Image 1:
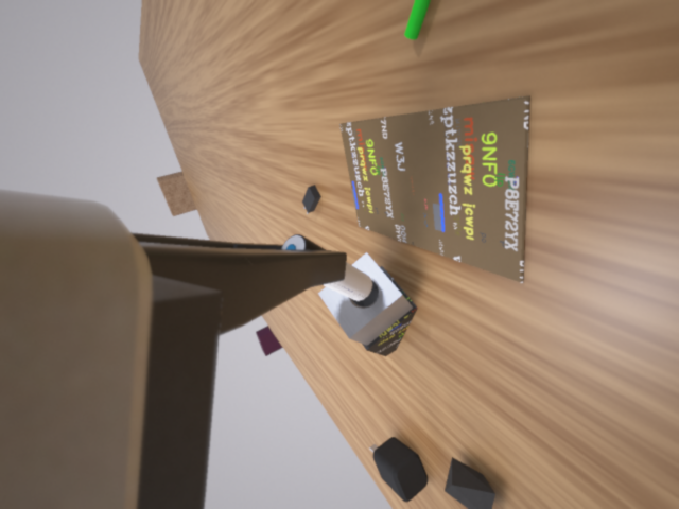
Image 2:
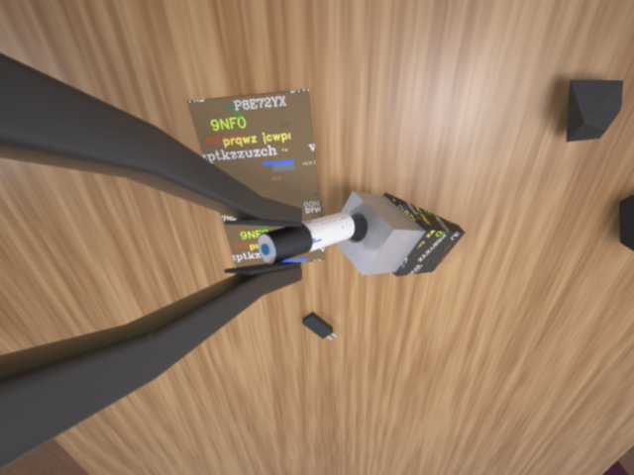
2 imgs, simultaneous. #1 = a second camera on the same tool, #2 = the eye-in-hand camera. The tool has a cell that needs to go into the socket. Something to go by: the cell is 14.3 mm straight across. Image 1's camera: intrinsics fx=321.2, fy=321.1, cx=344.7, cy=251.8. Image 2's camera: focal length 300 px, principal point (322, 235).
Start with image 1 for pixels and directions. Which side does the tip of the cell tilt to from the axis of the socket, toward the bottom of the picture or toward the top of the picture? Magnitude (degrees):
Down, 3°

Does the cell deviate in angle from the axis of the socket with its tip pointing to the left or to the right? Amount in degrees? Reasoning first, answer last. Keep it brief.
Tip at (360, 286)
50 mm back along its center line: (291, 250)
If it were straight, that would be at (317, 250)
The difference has a component of 28.1 px to the left
At about 2.36 px/mm, that's 28.1 / 2.36 = 11.9 mm
Its rear end leans asin(11.9 / 50) = 14° that way, so its tip points to the right
=> Right, 14°
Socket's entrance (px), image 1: (363, 291)
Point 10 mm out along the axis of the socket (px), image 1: (357, 286)
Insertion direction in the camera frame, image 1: [0.36, 0.36, 0.86]
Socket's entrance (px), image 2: (355, 227)
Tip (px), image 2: (344, 225)
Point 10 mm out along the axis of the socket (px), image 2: (342, 226)
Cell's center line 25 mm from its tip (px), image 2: (309, 235)
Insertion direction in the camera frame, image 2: [0.74, 0.02, 0.67]
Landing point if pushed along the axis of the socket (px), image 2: (354, 225)
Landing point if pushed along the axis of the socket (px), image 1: (365, 291)
